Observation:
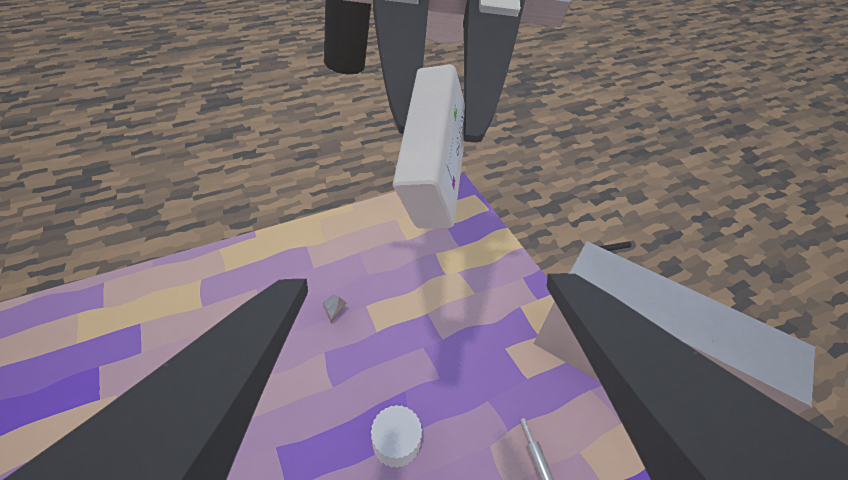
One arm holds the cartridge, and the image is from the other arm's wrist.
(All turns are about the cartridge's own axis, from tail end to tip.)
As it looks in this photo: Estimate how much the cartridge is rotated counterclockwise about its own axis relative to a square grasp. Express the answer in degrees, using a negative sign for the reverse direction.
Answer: +21

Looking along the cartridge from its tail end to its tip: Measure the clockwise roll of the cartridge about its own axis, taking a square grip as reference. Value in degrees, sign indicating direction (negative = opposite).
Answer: +21
